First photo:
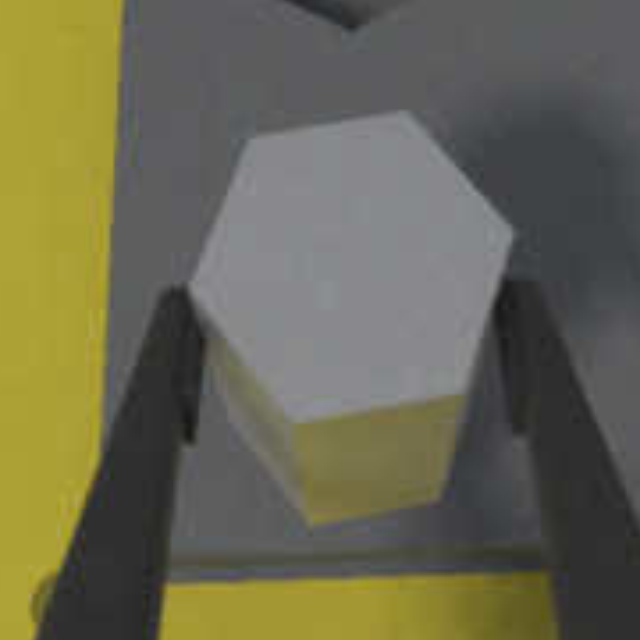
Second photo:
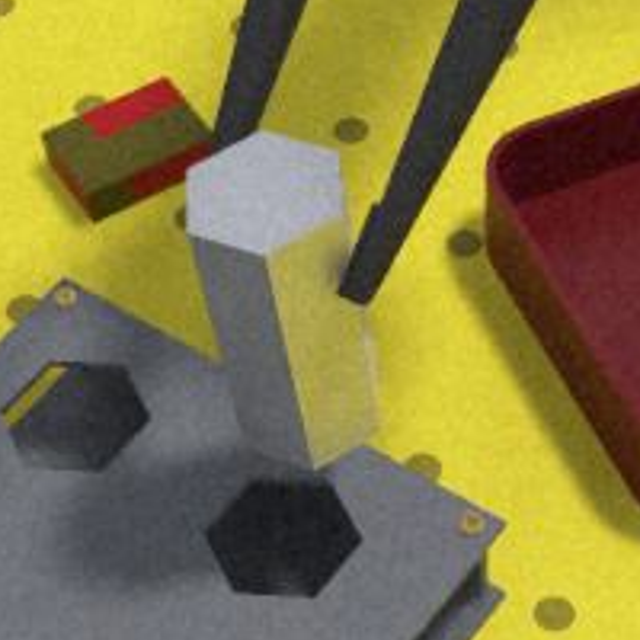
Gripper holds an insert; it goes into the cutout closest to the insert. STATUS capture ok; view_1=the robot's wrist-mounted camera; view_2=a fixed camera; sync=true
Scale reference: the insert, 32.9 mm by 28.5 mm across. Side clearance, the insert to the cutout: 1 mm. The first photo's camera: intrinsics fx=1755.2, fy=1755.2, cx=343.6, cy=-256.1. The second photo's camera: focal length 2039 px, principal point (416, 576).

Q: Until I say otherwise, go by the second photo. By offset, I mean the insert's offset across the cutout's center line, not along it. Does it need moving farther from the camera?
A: No.
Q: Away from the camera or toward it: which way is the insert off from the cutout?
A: away
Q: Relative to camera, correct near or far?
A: Near
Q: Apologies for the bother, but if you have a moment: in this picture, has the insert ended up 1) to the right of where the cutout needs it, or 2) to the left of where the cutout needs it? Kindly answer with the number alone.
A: 1
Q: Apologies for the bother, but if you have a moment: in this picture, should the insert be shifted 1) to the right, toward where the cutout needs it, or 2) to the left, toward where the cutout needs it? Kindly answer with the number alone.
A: 2
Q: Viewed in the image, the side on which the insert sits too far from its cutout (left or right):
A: Right
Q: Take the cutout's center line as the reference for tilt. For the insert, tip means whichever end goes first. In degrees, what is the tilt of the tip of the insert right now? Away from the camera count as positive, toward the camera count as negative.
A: -3°
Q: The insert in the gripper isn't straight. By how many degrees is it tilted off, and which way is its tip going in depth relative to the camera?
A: 3°, tip toward the camera
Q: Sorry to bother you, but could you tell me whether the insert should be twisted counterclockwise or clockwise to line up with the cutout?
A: Counterclockwise
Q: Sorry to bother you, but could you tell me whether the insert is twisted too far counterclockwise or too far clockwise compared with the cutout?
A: Clockwise
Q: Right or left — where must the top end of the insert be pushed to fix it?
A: It must be pushed to the right.
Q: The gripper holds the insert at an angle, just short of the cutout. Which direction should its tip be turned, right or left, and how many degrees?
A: Left, 3 degrees
